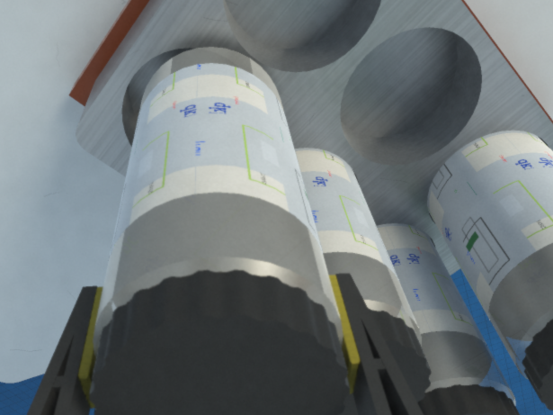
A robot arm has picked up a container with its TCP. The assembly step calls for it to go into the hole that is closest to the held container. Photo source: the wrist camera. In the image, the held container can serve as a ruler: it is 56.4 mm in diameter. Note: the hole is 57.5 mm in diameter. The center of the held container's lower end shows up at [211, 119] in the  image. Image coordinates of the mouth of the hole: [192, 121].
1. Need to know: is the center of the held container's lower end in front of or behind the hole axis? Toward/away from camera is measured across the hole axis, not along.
In front

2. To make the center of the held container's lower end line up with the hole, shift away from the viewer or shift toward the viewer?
Away

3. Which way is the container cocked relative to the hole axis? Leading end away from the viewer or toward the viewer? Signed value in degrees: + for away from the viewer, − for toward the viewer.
0

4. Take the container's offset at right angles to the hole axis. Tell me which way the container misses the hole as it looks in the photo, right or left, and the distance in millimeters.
Right, 8 millimeters

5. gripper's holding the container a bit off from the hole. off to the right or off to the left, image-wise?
to the right

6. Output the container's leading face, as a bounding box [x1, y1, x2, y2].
[146, 51, 276, 176]

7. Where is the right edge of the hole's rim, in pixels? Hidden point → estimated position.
[261, 122]

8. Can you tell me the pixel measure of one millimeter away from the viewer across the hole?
2.3

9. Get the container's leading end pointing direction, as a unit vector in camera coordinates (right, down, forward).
[-0.05, -0.68, 0.73]

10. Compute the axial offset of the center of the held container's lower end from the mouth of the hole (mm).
6 mm

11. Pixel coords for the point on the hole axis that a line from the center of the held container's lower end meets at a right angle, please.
[192, 127]

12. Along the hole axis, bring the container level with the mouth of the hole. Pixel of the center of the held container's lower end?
[211, 113]
